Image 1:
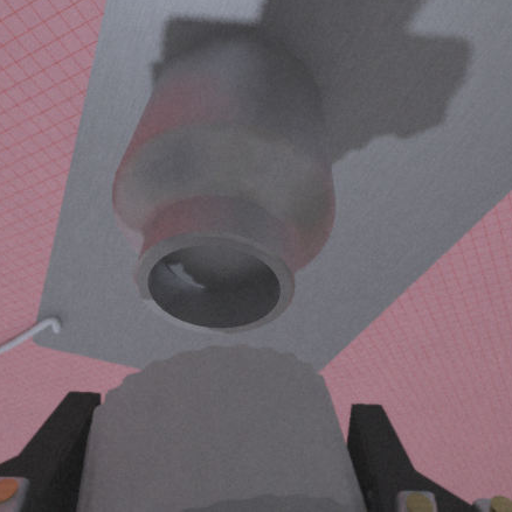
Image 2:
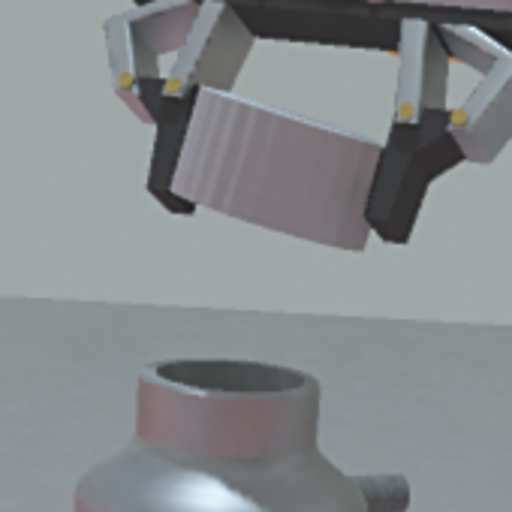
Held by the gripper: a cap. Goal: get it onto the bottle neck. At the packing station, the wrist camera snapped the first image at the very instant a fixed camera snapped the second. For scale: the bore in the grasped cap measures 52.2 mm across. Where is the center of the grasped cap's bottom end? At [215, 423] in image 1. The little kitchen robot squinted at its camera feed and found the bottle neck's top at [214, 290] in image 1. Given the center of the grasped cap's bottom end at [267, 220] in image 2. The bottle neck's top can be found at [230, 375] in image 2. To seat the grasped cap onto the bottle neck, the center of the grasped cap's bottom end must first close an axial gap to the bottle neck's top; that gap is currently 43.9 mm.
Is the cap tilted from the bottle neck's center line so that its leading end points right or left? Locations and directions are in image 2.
Left
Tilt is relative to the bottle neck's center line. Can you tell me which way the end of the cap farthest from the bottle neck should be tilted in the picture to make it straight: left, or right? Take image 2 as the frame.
Left
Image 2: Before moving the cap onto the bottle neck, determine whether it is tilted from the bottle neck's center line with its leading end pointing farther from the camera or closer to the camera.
Closer
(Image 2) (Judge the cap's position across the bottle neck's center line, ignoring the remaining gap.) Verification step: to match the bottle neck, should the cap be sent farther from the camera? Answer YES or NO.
NO
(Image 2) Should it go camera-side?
Yes.
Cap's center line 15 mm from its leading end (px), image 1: [221, 490]
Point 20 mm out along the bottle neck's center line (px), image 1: [206, 346]
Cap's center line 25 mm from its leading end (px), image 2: [294, 132]
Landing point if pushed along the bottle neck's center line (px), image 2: [256, 375]
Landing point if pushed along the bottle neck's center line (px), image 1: [230, 278]
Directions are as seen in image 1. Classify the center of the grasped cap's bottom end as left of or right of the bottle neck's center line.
Right
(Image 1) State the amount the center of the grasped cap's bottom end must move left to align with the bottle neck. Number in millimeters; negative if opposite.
5
